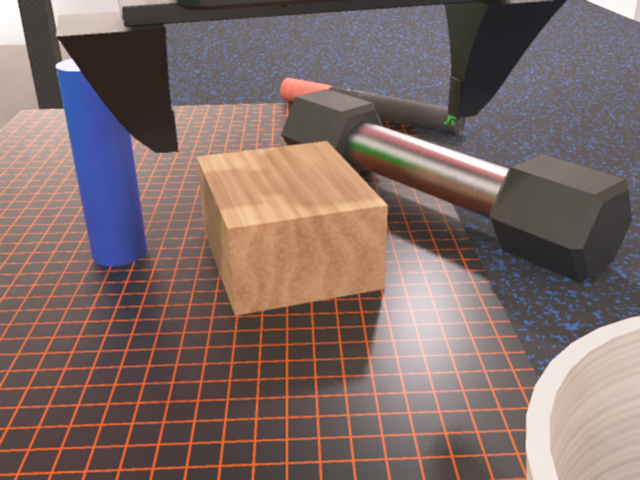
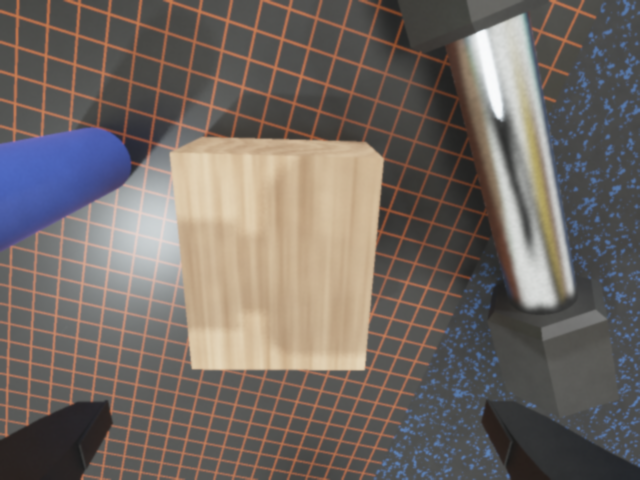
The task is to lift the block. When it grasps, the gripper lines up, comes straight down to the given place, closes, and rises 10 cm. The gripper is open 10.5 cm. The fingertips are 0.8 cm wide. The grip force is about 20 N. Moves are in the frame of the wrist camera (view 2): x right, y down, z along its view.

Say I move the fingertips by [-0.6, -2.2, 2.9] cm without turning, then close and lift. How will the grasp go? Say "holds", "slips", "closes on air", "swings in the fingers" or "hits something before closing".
holds
